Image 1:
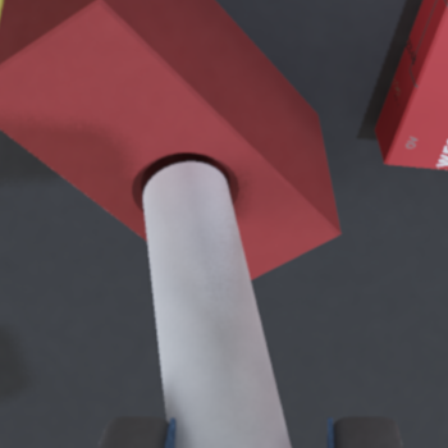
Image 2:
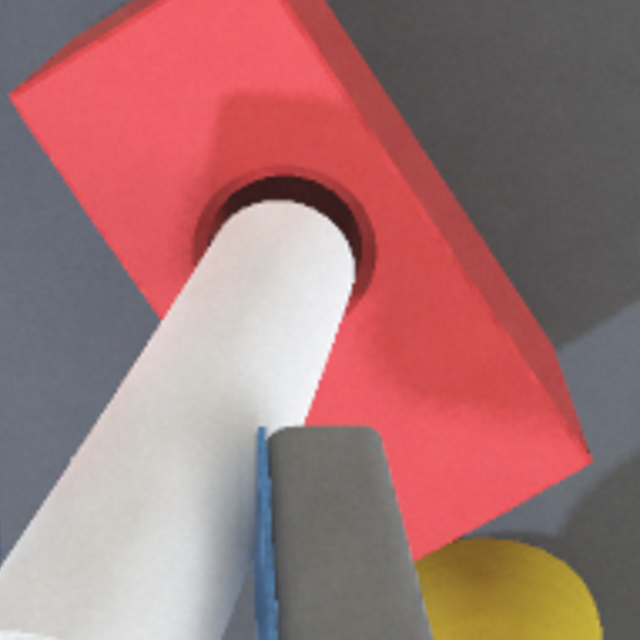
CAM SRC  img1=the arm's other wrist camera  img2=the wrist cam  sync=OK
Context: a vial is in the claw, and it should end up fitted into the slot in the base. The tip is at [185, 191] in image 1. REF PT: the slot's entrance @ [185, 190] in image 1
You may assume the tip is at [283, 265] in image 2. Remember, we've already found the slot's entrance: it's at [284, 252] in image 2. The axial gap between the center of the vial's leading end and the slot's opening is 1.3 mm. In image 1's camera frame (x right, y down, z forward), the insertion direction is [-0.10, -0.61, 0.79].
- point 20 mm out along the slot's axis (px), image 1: [185, 270]
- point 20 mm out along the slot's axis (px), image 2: [275, 310]
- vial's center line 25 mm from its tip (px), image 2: [239, 355]
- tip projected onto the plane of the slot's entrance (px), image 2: [283, 261]
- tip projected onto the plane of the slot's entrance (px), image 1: [185, 186]
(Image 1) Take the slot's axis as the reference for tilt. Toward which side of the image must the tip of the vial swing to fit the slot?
Right
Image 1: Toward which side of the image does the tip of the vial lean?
Left
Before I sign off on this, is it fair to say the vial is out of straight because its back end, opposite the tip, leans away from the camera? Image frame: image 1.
No
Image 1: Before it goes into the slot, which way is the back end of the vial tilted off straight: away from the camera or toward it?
The back end is tilted 5° toward the camera.
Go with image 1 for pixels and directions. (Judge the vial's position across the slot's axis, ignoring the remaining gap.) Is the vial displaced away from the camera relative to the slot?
No
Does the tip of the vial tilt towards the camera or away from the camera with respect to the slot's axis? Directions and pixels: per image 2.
towards
